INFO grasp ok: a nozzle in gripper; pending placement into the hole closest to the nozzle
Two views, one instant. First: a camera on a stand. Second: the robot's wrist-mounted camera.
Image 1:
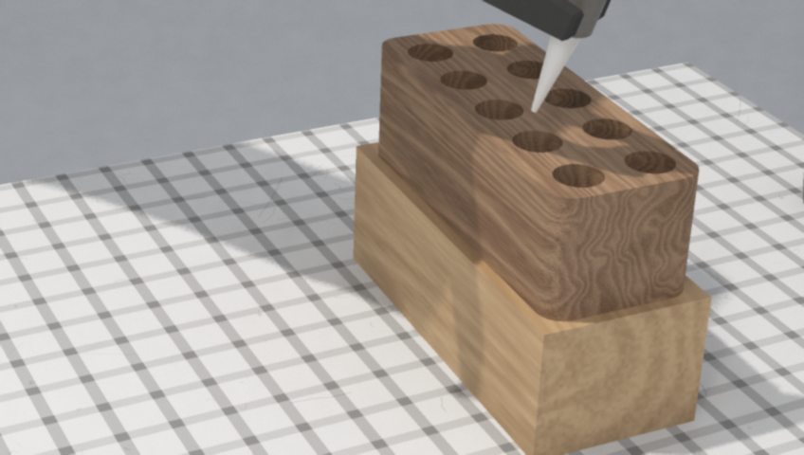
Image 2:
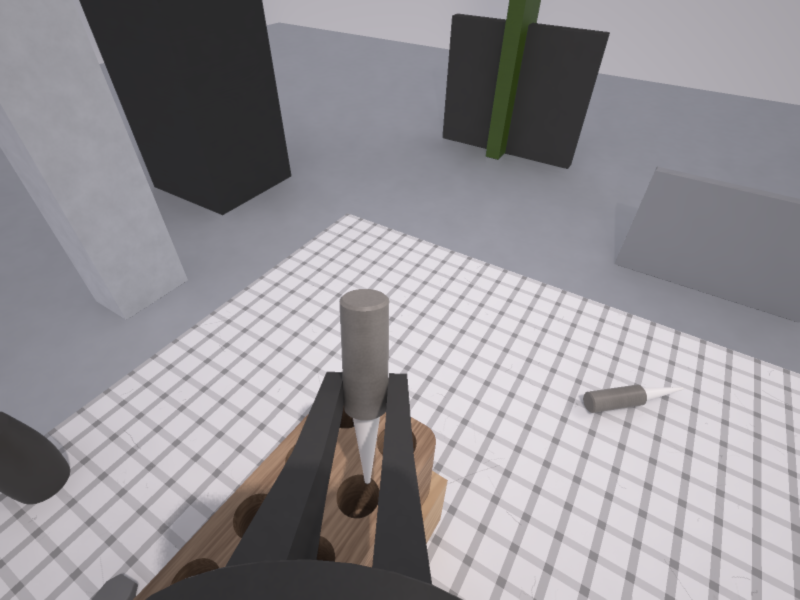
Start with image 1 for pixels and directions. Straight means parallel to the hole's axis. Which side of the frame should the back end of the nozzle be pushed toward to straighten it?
Left
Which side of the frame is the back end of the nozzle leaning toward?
Right
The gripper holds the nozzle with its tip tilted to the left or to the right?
The tip is tilted to the left.
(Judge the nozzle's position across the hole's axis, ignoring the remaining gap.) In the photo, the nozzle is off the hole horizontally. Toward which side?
The left side
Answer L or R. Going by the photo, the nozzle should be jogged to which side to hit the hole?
R
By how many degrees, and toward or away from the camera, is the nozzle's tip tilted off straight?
8 degrees, away from the camera.
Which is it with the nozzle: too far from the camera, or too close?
Too close to the camera, 3.9 mm.
